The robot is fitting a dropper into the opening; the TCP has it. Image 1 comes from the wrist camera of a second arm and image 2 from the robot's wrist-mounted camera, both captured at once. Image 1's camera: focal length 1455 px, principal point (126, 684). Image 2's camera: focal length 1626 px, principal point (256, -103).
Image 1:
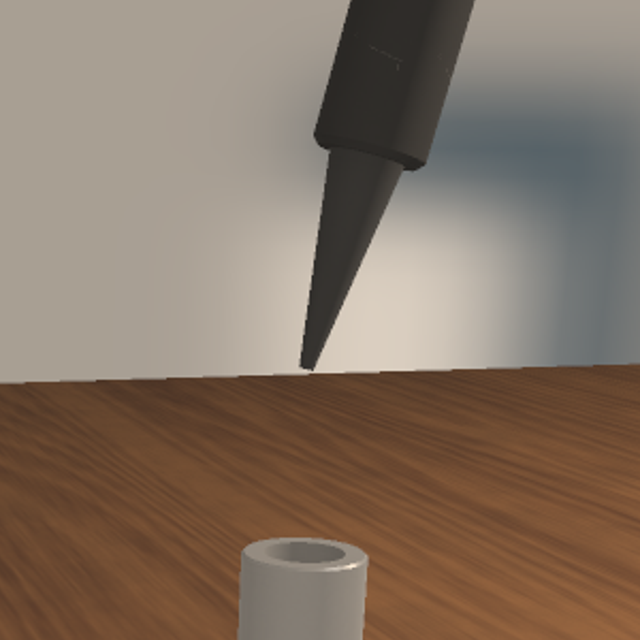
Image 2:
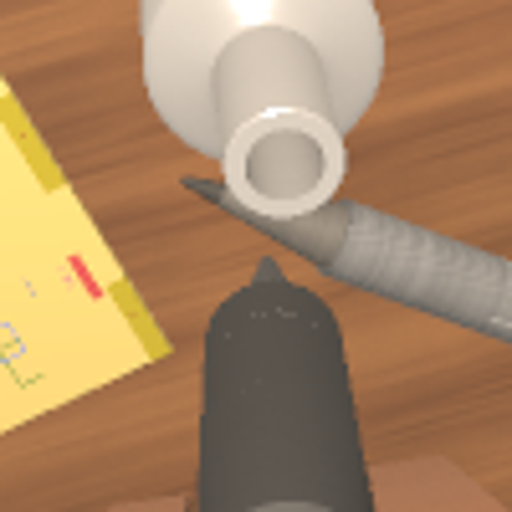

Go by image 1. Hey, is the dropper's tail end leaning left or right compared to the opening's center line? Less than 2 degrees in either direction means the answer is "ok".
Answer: right

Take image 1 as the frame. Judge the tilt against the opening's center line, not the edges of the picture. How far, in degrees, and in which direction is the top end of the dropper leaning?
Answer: 13° to the right

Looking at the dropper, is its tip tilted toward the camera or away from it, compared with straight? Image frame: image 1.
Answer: toward

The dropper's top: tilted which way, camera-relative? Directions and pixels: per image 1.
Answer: Away from the camera.

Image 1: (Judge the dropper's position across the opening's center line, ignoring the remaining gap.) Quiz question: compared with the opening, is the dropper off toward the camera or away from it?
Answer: Away from it

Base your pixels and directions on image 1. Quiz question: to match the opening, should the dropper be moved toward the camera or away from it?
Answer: Toward it
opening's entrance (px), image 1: (304, 552)
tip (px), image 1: (306, 369)
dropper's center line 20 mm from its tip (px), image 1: (346, 228)
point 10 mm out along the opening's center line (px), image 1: (307, 485)
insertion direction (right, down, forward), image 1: [-0.01, 0.94, 0.34]
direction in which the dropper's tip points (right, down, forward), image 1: [-0.25, 0.93, 0.27]
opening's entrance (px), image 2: (285, 165)
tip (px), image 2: (267, 263)
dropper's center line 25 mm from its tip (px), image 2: (272, 329)
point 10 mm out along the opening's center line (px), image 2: (291, 198)
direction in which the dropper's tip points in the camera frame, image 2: [-0.01, -0.09, 1.00]
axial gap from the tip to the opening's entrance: 26.0 mm
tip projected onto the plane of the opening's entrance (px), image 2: (253, 169)
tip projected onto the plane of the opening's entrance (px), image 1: (297, 544)

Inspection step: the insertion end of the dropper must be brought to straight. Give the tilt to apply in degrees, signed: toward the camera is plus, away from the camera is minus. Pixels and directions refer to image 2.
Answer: 14°
